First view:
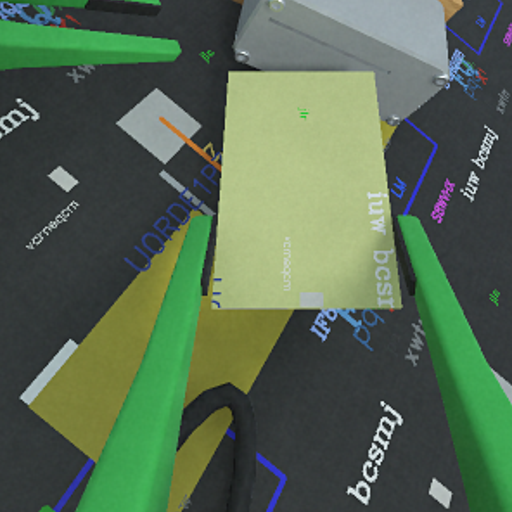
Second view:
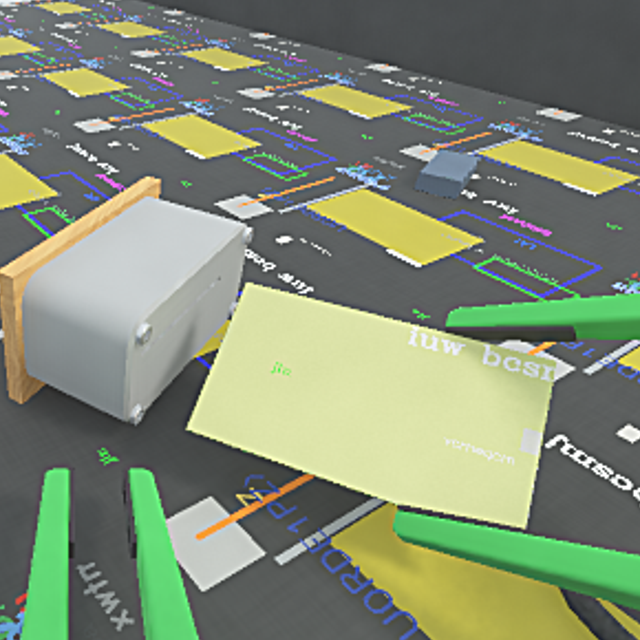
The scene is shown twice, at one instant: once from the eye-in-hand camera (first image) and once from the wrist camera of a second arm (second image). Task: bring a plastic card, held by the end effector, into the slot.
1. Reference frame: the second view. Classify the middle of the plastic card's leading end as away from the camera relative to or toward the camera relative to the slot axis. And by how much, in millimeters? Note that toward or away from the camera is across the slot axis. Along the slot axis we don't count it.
7.4 mm toward
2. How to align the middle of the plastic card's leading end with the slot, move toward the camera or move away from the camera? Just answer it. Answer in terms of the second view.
away
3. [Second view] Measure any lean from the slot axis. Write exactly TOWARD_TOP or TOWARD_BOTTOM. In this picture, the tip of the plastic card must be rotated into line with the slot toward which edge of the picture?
TOWARD_TOP
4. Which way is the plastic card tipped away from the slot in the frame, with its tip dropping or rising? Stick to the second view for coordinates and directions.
dropping
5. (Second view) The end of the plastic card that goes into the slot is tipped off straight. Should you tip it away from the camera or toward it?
away
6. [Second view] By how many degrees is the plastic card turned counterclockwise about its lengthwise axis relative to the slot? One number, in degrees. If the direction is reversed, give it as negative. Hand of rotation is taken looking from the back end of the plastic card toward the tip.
26
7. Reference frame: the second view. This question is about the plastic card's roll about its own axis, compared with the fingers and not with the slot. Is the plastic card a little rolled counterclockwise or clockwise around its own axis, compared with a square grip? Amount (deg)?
0°
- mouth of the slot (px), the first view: (331, 47)
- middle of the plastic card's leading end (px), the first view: (301, 72)
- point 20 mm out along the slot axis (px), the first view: (327, 85)
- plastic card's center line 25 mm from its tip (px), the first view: (302, 128)
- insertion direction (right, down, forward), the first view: [0.12, -0.78, 0.61]
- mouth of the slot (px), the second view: (183, 313)
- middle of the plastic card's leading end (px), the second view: (217, 352)
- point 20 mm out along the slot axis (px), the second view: (240, 334)
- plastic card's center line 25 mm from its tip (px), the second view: (299, 377)
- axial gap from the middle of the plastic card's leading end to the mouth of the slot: 17.6 mm
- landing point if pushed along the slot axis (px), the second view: (167, 332)
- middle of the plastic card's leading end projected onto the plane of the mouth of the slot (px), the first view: (305, 39)
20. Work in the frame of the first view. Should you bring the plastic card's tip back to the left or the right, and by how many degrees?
The right, 7°
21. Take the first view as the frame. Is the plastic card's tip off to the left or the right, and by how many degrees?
The left, 7°
